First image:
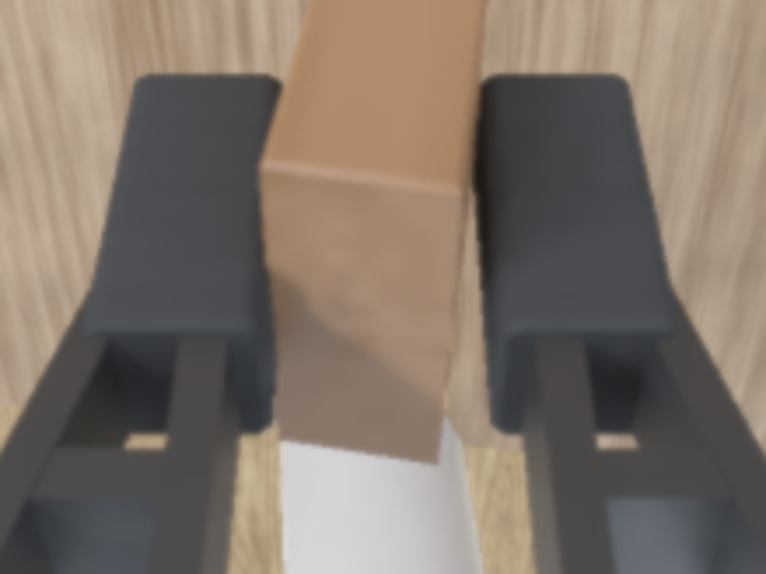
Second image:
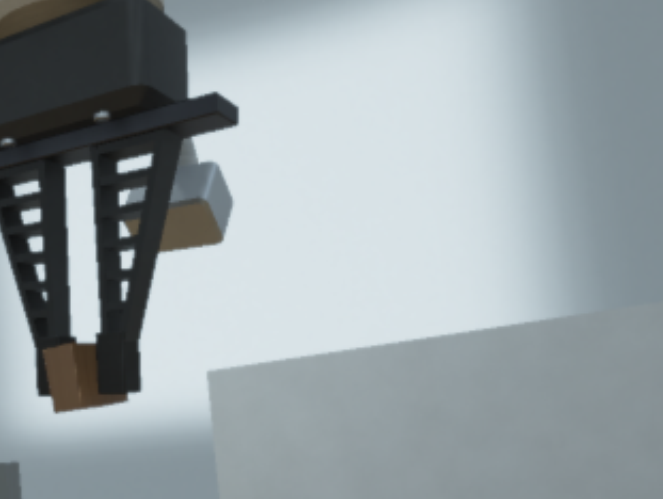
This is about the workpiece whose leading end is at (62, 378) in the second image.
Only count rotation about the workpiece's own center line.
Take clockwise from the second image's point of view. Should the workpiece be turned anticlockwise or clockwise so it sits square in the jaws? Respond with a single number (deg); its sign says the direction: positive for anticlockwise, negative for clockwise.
-9
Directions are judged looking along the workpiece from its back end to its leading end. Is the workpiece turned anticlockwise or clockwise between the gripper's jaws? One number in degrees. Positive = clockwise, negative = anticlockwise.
9
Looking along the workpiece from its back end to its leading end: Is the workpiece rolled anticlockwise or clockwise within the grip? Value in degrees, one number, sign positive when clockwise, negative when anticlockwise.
9
